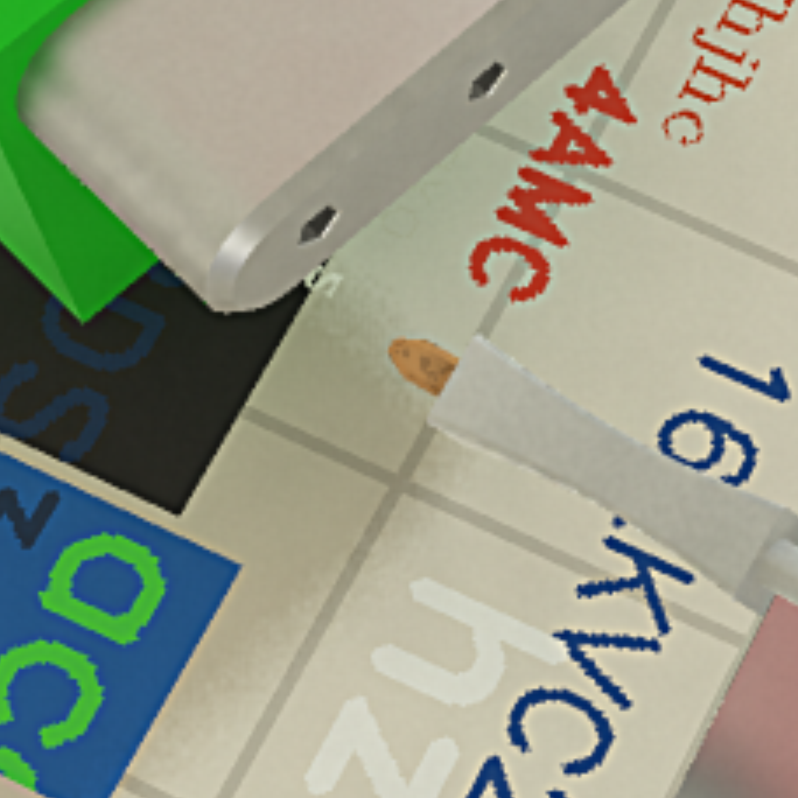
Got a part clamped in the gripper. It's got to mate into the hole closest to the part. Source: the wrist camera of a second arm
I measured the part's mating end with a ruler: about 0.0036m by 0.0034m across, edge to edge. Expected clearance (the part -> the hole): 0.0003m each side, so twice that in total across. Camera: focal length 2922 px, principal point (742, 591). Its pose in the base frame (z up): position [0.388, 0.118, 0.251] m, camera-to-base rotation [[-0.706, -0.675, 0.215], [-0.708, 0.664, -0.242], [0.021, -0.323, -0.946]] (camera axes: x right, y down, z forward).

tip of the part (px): (394, 346)
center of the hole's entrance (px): (318, 226)
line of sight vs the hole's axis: 67°
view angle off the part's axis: 65°
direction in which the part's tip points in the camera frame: [-0.83, -0.48, 0.28]
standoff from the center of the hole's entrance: 11 mm
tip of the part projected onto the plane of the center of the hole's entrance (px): (300, 256)
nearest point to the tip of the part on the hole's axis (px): (413, 317)
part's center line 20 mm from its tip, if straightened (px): (567, 514)
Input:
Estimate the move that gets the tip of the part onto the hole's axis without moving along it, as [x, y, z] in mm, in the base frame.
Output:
[0.0, -2.3, 2.1]
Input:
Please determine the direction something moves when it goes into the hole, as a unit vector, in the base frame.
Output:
[1.00, 0.00, 0.00]
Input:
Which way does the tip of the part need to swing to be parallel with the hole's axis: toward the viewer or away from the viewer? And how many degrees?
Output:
5° toward
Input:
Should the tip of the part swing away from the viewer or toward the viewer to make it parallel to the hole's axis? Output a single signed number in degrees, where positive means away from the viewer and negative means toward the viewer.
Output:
-5
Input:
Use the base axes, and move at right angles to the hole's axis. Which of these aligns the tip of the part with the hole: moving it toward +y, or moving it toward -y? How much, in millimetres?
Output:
2 mm -y
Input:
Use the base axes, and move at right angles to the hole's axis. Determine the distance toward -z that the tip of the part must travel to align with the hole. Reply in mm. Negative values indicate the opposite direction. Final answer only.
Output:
-2
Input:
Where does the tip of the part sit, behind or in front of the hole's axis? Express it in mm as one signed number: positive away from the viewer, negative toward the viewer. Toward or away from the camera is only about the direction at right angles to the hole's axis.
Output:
2
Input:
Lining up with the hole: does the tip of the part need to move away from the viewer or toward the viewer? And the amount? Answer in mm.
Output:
2 mm toward
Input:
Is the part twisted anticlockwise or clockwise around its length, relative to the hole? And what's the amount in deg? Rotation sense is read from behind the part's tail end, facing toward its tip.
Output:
Unclear from this view: somewhere between 10° clockwise and 27° anticlockwise. I'd look again from closer, or from another side.
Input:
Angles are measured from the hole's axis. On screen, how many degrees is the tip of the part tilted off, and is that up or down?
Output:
13°, down
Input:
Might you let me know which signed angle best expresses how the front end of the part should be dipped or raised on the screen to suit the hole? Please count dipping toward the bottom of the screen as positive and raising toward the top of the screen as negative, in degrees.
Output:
-13°
